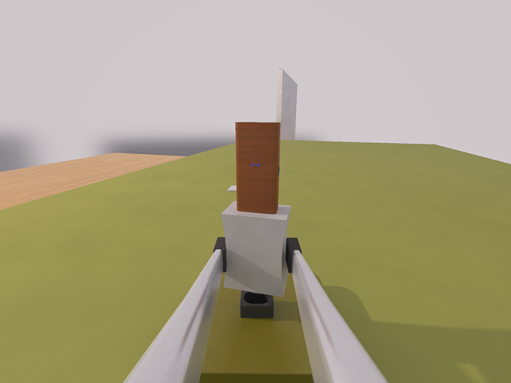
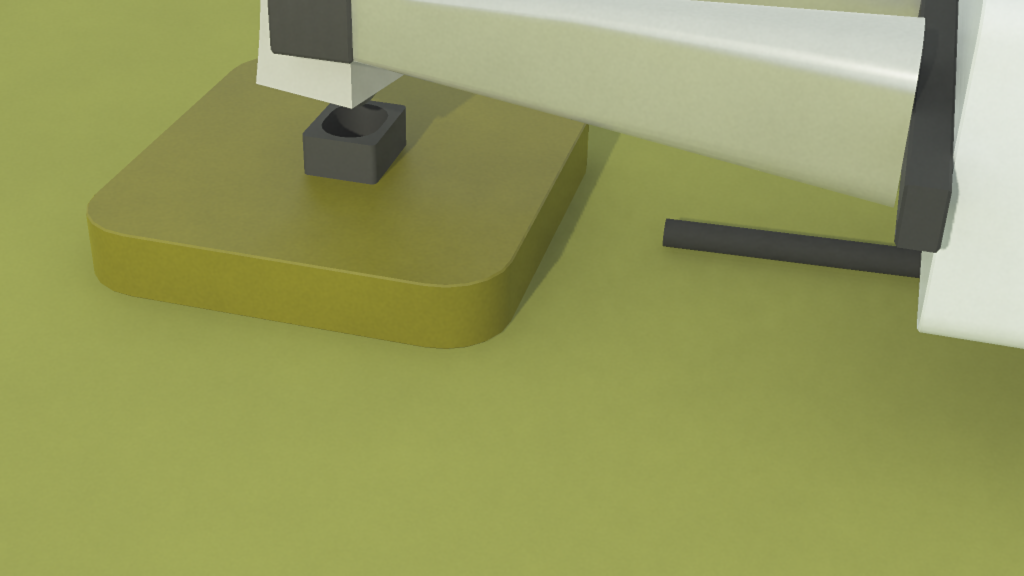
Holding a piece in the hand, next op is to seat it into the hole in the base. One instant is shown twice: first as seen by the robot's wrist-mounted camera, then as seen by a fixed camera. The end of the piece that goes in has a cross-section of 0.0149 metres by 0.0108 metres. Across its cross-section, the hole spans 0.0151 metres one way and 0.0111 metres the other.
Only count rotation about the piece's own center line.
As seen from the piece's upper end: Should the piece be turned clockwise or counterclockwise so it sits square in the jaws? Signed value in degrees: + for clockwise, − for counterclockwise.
-13
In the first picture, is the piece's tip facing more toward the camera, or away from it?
away
